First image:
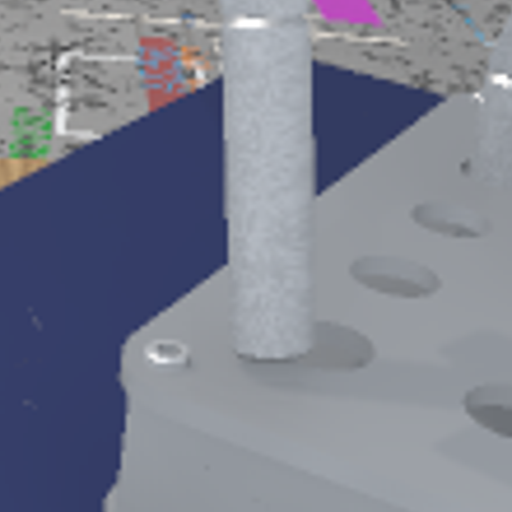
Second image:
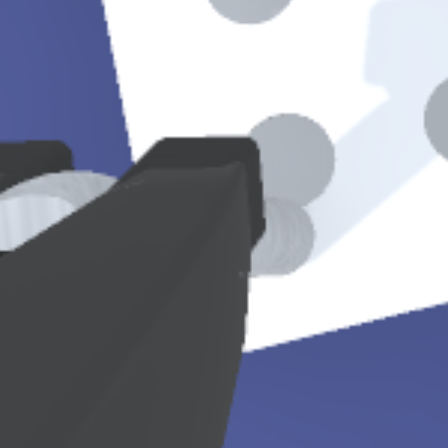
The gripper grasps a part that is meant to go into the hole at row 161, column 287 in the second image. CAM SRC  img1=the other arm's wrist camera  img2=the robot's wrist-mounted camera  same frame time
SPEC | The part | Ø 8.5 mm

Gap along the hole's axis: 1.6 mm
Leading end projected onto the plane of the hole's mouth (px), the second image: (279, 236)
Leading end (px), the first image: (272, 352)

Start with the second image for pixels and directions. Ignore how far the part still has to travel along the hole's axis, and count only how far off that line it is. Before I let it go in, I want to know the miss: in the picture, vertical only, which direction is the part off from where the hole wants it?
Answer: Down
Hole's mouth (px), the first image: (324, 344)
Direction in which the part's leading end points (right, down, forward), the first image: [0.07, 0.96, 0.27]

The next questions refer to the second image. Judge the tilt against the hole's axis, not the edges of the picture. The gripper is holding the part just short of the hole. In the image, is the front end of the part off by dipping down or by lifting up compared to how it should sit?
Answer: down

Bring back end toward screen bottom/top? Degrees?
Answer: Toward screen bottom, 3°

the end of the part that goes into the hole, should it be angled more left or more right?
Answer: left

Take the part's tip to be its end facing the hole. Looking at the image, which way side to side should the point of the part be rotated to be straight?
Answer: Left
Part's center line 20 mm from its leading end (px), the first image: (269, 154)
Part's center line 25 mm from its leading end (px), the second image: (215, 233)
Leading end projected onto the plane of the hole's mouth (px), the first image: (270, 366)
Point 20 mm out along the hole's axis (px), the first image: (355, 165)
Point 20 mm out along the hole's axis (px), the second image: (283, 160)
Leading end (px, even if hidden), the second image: (279, 237)

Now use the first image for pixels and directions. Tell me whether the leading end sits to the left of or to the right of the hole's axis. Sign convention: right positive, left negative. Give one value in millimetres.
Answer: -5.1
